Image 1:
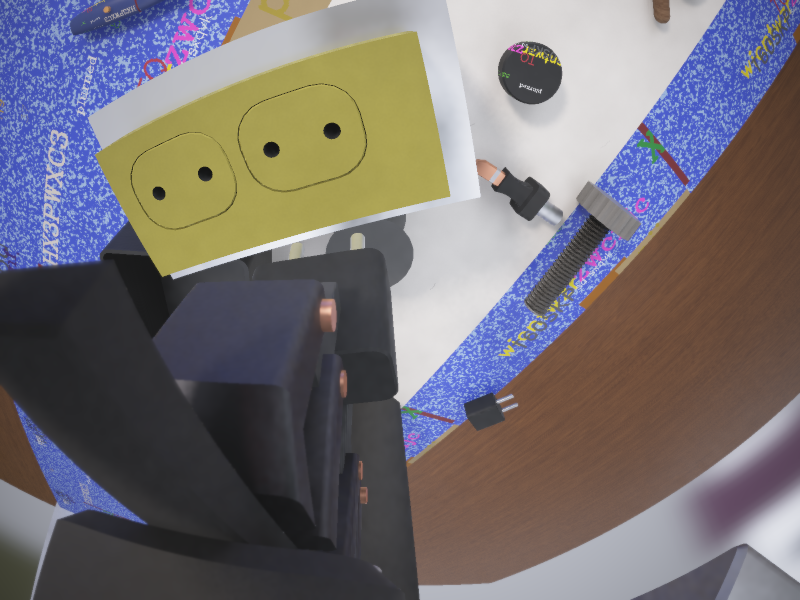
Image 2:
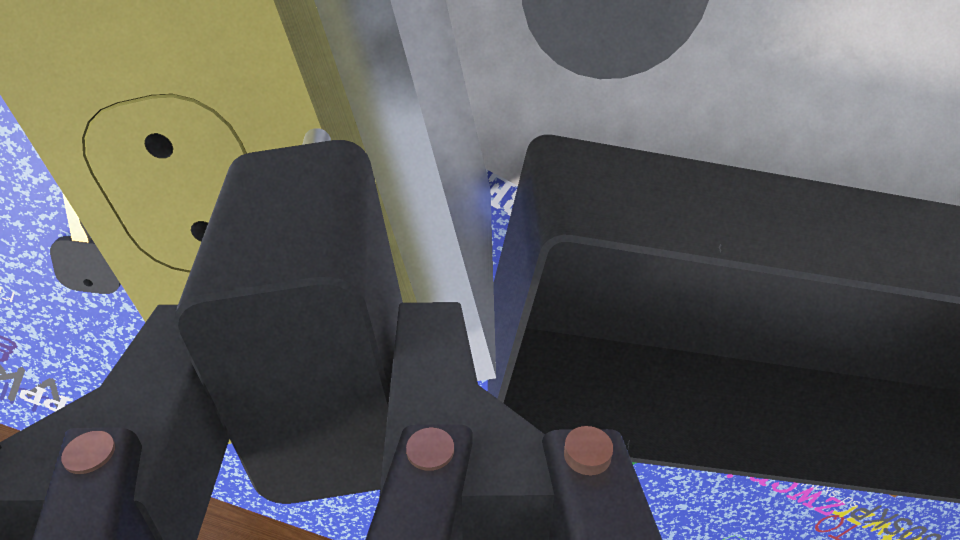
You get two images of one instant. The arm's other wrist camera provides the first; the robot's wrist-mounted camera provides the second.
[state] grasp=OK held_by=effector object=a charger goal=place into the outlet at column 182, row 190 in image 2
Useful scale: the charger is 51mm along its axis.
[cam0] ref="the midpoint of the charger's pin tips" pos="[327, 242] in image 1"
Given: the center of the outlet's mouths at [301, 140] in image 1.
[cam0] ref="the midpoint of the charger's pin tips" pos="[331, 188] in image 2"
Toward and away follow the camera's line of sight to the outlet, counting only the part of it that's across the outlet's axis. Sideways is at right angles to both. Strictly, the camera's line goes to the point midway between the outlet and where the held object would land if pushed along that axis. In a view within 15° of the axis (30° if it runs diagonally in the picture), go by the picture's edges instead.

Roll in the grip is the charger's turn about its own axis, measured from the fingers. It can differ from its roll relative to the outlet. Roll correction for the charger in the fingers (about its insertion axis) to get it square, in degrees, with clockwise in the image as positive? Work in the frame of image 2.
6.4°
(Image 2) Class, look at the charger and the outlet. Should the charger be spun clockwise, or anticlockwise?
anticlockwise
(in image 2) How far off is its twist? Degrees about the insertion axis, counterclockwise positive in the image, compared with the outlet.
-5.8
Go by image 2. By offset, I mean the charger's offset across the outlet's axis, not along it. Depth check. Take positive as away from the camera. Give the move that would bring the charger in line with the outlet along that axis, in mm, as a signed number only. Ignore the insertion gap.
+21.1
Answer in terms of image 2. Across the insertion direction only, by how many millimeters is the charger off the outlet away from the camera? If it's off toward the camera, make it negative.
-21.1 mm
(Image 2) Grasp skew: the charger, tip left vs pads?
yes
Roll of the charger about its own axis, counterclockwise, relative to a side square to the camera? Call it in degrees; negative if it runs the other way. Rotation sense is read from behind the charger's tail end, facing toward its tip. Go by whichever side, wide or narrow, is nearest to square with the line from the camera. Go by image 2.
19.4
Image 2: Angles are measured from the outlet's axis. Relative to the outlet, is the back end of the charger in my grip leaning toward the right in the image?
Yes
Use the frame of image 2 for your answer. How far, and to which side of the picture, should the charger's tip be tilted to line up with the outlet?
5.4° to the right
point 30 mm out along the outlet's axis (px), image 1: [283, 176]
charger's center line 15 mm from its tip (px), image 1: [323, 274]
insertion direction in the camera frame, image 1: [-0.08, -0.63, 0.78]
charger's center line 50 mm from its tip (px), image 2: [304, 399]
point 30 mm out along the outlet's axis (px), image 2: [116, 286]
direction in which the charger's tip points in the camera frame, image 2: [-0.10, -0.59, 0.80]
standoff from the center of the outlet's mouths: 8.9 mm
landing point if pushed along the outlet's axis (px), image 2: [339, 164]
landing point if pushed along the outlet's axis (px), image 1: [329, 228]
